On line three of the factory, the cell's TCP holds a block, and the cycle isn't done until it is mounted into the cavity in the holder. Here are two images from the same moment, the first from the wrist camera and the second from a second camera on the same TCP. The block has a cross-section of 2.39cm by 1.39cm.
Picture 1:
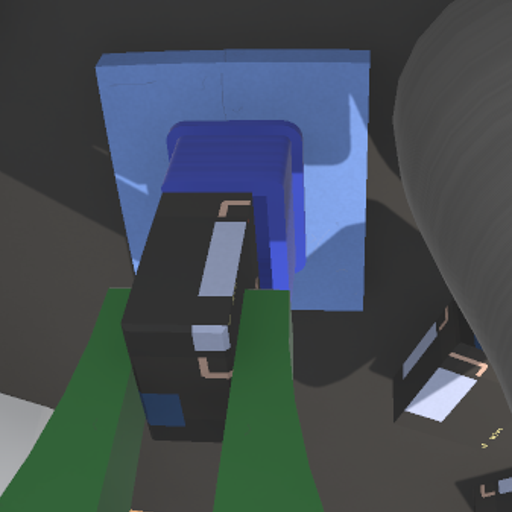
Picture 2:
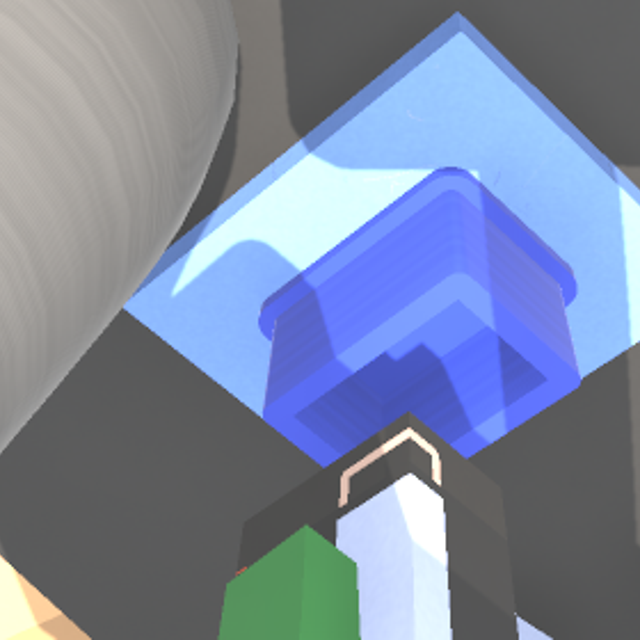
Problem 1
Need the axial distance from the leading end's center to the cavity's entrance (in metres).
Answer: 0.009 m

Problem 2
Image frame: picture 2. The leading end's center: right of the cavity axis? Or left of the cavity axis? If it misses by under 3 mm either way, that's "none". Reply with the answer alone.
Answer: Left

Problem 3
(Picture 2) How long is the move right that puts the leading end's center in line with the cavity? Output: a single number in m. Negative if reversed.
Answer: 0.005

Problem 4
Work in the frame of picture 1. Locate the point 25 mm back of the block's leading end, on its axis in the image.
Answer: (190, 365)

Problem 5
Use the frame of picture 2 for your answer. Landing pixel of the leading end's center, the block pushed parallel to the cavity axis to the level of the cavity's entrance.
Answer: (370, 434)

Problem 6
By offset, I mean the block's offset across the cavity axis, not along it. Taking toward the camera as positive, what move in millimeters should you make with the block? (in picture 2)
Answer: 6 mm

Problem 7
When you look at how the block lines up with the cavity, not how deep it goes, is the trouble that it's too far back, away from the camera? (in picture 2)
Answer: Yes

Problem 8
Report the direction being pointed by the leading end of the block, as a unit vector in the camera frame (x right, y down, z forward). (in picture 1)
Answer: [0.00, -0.71, 0.70]

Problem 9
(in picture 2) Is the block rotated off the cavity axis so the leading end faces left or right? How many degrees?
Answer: 0°

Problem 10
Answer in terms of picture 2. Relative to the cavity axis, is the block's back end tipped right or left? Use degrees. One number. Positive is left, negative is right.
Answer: 0

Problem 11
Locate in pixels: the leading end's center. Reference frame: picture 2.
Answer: (369, 499)

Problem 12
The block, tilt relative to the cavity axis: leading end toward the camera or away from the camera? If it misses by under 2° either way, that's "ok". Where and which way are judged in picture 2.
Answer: ok

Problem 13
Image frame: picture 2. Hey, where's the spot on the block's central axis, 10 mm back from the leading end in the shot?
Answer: (368, 589)

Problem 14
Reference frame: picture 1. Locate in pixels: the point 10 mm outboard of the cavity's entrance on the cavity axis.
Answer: (221, 292)

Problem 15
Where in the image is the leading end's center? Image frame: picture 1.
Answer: (215, 250)

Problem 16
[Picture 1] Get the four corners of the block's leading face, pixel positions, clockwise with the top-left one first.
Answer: (168, 193), (248, 193), (258, 302), (185, 301)

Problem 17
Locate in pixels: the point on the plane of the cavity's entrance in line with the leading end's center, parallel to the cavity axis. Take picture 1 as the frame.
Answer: (222, 218)

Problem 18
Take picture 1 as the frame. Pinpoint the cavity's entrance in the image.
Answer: (228, 253)

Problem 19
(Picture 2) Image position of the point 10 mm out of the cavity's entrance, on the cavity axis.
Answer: (421, 474)

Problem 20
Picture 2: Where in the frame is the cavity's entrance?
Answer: (418, 398)

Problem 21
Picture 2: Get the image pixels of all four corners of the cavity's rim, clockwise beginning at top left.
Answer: (292, 416), (458, 299), (548, 379), (382, 488)
